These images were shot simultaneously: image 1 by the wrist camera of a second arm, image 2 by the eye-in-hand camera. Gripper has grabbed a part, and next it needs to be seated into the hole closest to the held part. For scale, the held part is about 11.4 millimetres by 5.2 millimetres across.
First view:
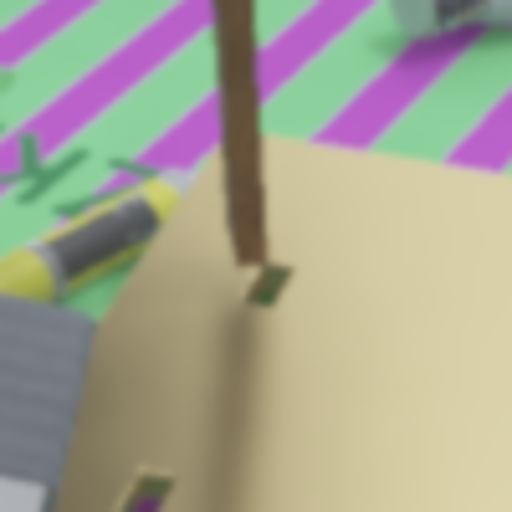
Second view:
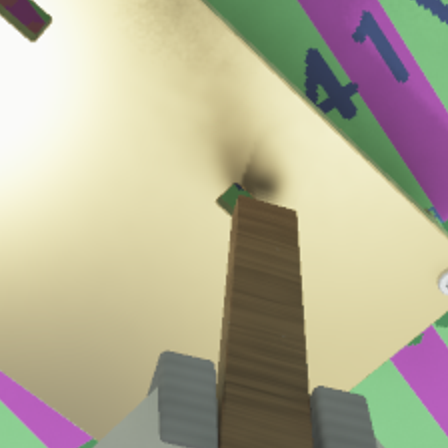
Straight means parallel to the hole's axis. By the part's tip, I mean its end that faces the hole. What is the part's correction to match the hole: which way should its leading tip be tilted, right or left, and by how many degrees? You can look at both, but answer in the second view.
Left, 4 degrees

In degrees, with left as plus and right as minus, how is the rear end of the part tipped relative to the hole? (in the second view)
+4°

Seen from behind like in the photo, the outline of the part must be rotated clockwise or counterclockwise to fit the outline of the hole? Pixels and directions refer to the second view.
clockwise

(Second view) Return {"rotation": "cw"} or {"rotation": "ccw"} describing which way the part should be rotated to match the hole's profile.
{"rotation": "cw"}

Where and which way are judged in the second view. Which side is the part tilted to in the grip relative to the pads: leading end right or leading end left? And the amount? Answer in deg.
Right, 6 degrees

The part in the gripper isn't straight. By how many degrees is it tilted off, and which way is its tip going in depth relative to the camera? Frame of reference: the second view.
6°, tip away from the camera

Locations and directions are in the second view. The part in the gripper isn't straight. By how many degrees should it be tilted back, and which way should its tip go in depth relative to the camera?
6°, tip toward the camera

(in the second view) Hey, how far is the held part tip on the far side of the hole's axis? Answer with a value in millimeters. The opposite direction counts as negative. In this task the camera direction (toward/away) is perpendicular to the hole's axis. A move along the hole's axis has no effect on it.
-2

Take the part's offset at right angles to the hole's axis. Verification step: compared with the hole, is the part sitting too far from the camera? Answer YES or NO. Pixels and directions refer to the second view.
NO
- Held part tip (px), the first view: [247, 244]
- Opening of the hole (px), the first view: [267, 284]
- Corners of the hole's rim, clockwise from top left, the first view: [262, 262], [294, 268], [272, 307], [240, 300]
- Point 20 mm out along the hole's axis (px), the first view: [268, 179]
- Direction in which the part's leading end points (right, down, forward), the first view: [0.03, 0.71, 0.71]
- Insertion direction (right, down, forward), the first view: [-0.01, 0.79, 0.61]
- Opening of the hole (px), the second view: [247, 211]
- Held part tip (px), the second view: [264, 214]
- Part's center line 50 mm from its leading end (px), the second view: [262, 330]
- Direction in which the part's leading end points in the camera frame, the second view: [0.12, -0.46, 0.88]
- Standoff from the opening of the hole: 7 mm
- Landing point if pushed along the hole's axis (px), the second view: [261, 199]
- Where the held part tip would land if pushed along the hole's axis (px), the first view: [247, 280]

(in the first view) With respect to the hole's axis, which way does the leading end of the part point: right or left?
Right

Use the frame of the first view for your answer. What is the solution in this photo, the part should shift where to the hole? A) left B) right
B
